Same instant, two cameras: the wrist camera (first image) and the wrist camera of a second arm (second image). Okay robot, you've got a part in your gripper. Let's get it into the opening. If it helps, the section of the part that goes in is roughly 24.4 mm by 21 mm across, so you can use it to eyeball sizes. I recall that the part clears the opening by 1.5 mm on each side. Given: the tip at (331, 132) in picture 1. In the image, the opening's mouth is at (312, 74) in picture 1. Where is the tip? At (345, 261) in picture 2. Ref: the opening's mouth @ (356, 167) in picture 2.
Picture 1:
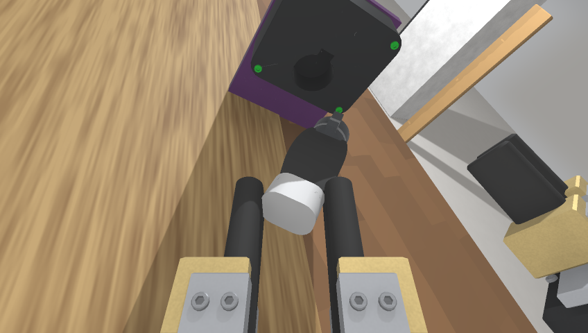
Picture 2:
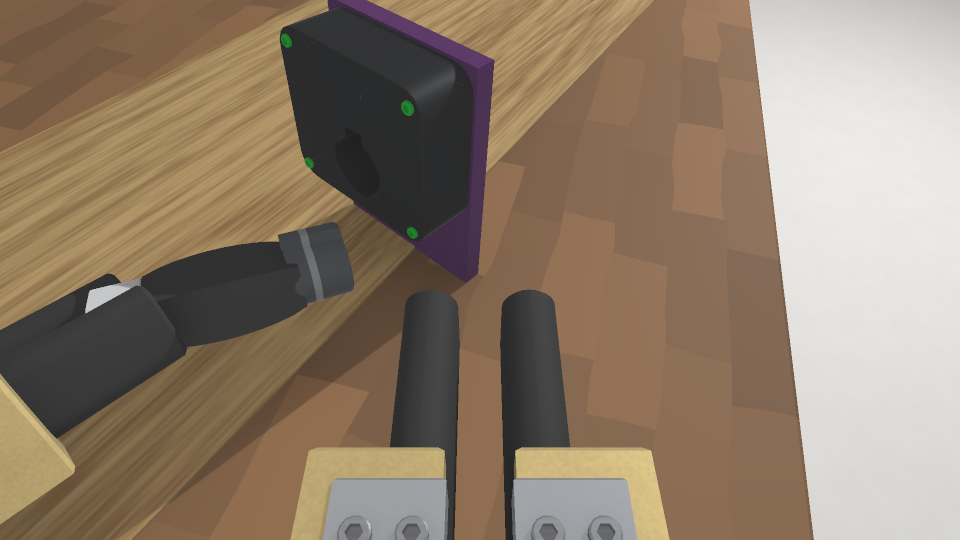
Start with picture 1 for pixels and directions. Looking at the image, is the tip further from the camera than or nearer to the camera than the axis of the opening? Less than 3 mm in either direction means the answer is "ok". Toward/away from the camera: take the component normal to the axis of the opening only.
Further
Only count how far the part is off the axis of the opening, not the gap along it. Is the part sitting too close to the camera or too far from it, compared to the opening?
Too far
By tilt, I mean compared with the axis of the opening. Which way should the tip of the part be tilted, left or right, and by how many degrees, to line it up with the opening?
Left, 17 degrees
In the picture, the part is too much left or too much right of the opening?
Too much right
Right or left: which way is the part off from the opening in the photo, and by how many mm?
Right, 7.3 mm
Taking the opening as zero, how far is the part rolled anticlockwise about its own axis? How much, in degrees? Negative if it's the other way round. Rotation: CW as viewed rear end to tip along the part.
18
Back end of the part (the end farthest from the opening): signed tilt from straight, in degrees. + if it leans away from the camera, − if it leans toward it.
-17°
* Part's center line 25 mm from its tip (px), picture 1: (320, 153)
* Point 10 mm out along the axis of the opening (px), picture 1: (313, 83)
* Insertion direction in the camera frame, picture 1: [0.00, -0.74, 0.68]
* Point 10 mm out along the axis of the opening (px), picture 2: (334, 180)
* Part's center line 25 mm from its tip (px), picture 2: (269, 280)
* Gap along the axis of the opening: 25.2 mm
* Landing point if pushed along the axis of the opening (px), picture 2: (399, 225)
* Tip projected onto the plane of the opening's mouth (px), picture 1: (328, 106)
